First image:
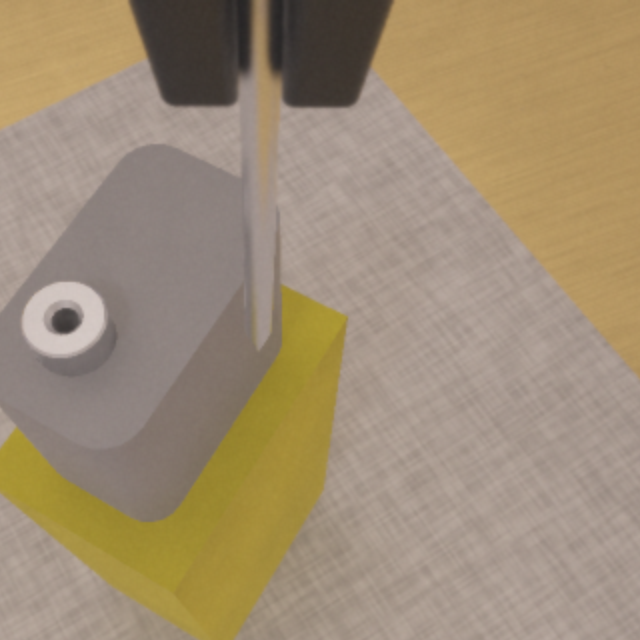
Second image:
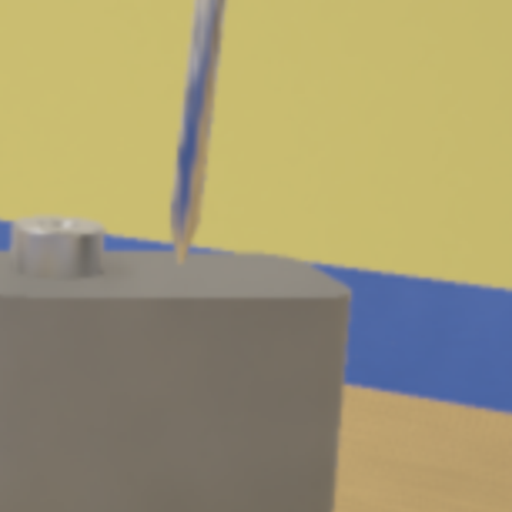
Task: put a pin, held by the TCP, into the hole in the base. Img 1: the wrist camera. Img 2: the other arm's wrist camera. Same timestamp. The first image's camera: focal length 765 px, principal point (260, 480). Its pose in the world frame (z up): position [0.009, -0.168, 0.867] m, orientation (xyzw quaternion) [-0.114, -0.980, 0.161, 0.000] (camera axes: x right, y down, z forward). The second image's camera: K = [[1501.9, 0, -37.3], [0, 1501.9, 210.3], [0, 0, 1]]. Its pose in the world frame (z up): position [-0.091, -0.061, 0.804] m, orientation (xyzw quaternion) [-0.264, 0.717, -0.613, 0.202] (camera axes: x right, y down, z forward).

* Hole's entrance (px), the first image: (63, 317)
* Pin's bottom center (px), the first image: (258, 349)
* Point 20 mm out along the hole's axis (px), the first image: (18, 234)
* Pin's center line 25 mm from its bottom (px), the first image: (259, 238)
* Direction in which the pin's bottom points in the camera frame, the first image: [-0.01, 0.35, 0.94]
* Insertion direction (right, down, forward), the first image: [0.04, 0.32, 0.95]
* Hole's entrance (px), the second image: (58, 223)
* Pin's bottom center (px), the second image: (179, 264)
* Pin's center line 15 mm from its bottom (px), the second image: (193, 144)
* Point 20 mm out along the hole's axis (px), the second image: (64, 81)
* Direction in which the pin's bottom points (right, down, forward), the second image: [-0.09, 0.98, 0.18]
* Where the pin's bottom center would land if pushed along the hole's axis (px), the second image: (179, 265)
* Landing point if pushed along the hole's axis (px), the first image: (258, 350)

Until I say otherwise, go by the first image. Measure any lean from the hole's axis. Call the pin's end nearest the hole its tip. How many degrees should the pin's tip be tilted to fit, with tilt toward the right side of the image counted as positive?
3°

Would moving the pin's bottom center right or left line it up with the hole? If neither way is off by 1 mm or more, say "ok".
Left

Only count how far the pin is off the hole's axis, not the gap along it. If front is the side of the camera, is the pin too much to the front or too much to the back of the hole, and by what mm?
Too much to the front, 14.8 mm.

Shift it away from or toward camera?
Away

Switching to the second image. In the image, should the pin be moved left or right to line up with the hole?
Left
